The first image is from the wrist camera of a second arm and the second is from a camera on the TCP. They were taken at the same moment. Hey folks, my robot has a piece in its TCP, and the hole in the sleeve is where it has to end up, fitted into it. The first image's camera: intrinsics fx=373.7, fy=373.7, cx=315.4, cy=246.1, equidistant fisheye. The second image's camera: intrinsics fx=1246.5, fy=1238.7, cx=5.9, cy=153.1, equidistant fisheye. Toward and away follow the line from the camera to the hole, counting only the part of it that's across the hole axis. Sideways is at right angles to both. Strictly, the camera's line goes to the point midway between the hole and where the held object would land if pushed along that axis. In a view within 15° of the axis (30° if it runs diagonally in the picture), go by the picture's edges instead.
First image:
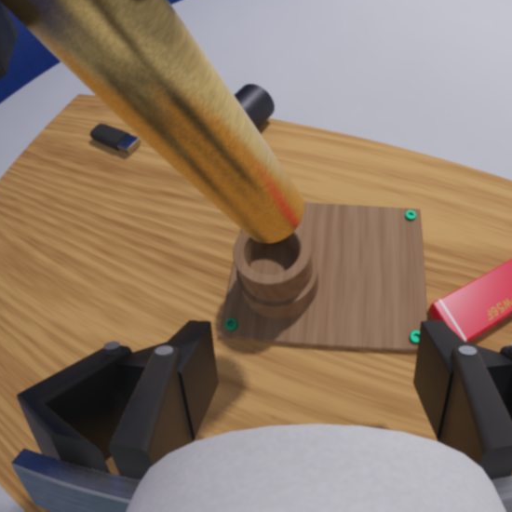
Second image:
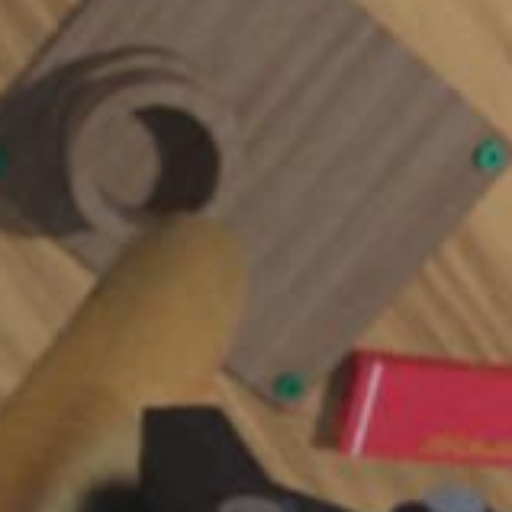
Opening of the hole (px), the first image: (271, 248)
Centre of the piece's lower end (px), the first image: (272, 212)
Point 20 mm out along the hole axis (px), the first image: (263, 216)
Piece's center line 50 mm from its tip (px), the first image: (174, 99)
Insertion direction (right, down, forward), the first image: [0.04, 0.53, 0.85]
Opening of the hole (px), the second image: (156, 168)
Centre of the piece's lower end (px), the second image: (182, 276)
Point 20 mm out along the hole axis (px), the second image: (171, 200)
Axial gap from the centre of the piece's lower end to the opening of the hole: 31 mm
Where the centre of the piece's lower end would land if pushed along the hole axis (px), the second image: (158, 216)
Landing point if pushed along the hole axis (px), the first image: (284, 264)
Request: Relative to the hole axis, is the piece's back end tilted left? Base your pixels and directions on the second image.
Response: Yes
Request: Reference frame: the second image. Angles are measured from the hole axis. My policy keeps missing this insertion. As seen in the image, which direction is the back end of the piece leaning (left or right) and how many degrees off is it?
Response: Left, 16 degrees
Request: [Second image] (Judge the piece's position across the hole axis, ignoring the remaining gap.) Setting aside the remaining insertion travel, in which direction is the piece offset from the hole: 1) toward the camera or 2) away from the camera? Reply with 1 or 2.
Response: 2
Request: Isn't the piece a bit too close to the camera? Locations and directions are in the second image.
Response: No
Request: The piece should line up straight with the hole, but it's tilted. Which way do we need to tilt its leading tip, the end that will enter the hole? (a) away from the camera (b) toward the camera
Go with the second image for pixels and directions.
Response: b
